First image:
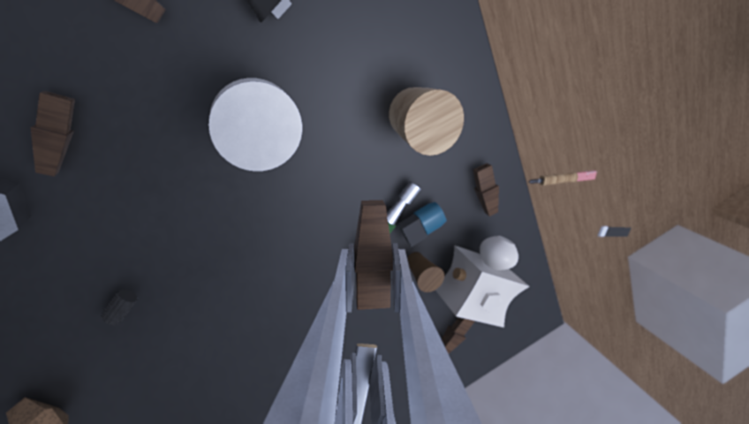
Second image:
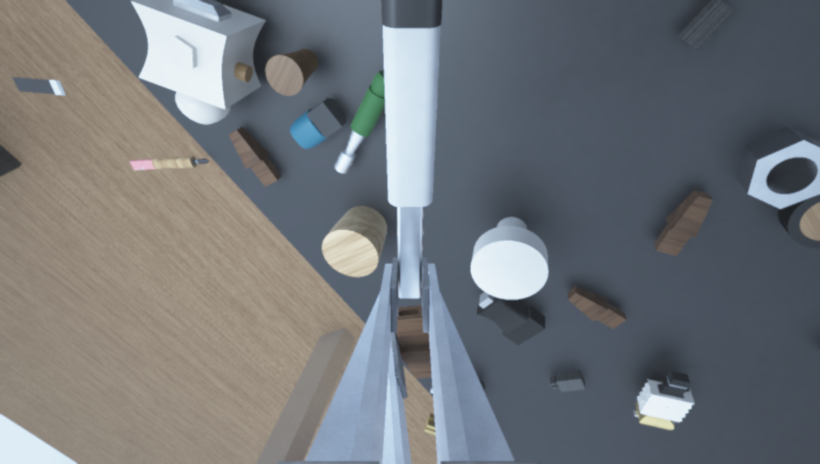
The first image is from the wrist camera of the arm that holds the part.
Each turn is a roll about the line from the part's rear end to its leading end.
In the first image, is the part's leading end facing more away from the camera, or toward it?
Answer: Away

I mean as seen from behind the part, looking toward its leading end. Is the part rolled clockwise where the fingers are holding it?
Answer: No
